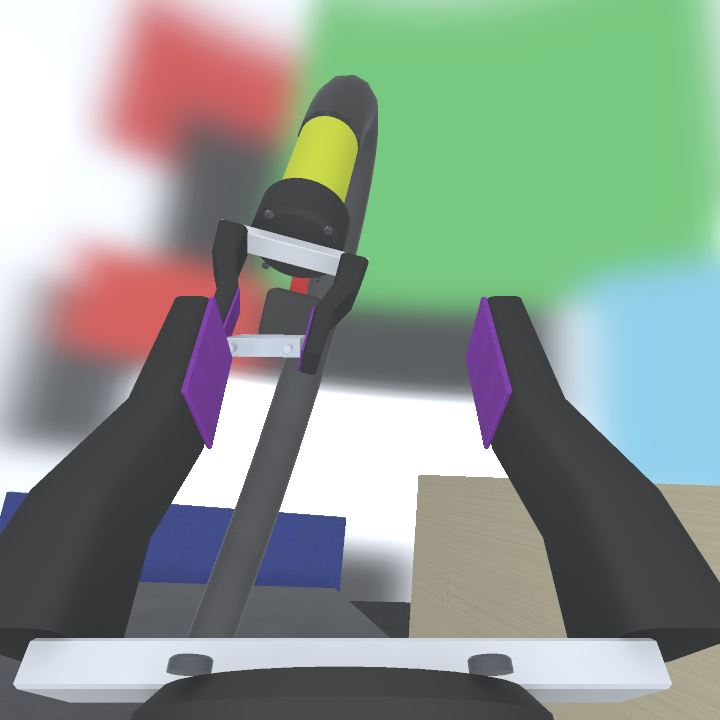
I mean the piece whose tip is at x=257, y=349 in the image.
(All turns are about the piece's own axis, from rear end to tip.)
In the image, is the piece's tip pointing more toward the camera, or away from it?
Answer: toward
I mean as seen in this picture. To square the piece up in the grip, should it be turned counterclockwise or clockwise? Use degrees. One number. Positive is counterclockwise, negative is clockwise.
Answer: -13
